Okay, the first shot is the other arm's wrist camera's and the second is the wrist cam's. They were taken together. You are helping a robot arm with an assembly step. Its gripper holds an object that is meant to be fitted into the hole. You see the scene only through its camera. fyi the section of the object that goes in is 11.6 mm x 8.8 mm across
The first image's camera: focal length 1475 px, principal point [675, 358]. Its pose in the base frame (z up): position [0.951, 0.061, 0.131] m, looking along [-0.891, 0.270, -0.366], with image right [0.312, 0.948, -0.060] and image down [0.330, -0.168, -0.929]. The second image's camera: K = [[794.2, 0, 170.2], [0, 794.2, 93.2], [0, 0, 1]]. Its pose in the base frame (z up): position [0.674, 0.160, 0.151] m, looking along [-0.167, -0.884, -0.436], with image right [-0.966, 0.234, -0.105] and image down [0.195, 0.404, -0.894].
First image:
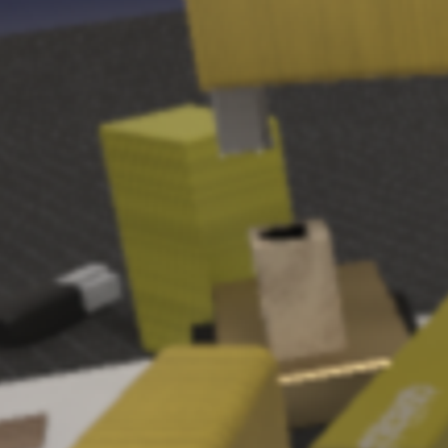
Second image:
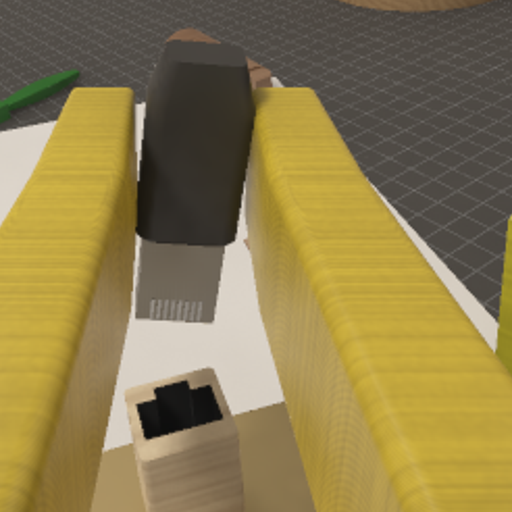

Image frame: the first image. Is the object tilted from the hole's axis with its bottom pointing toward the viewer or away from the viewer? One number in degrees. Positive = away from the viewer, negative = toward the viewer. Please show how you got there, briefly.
If it were straight, the object would be seen about 78° from end-on
It's seen about 90° from end-on
Its top leans 90 - 78 = 12° away from the viewer, so its bottom points toward the viewer
So: -12

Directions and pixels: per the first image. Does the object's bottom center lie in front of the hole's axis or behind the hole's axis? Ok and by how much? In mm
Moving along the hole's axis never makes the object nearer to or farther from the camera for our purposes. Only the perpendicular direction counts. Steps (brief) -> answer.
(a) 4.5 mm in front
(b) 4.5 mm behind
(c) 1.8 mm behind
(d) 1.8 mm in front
The first image: bottom at [251, 151], hole at [288, 233]
The second image: bottom at [173, 308], hole at [179, 411]
Let g be the gap along the axis, d the offset away from the first image's camera, and s the offset to the right in the first image
s ≈ -4.3 mm
In the first image it looks 16.4 mm out along the axis: 0.97 g + 0.26 d = 16.4
In the second image it looks 1.3 mm across the axis (right is positive): 0.99 d + 0.11 s = 1.3
Solving: g = 16.4 mm, d = 1.8 mm
So: c

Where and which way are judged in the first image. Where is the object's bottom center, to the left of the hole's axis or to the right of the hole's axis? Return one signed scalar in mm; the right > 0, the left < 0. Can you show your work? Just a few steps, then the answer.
Bottom at [251, 151], hole at [288, 233]
Gap along the axis ≈ 16.5 mm
Pushed straight in, it lands at [265, 233]
Its miss has a component of 22.9 px to the left
Scale that way ≈ 5.26 px/mm
Offset = 22.9 / 5.26 = 4.4 mm
So: -4.4

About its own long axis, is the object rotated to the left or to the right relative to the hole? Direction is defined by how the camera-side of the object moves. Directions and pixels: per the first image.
Left
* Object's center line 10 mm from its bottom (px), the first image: [243, 98]
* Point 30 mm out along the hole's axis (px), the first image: [264, 80]
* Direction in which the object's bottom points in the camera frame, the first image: [0.12, 0.98, 0.17]
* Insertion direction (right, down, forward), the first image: [0.06, 0.93, 0.37]
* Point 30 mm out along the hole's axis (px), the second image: [157, 255]
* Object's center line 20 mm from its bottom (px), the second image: [188, 193]
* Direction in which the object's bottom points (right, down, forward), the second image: [-0.10, 0.91, 0.40]
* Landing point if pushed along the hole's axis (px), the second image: [184, 388]
